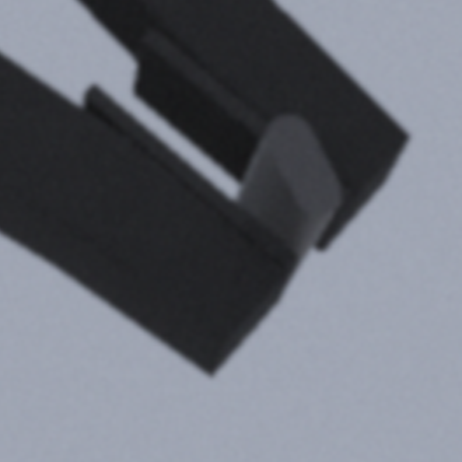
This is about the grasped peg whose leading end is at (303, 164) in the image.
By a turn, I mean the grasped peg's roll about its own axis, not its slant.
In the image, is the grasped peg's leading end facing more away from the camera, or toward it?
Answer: Toward
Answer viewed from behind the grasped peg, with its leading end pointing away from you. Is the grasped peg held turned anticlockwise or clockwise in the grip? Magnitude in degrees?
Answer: 23 degrees anticlockwise
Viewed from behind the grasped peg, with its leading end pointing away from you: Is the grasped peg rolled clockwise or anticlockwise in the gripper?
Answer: Anticlockwise
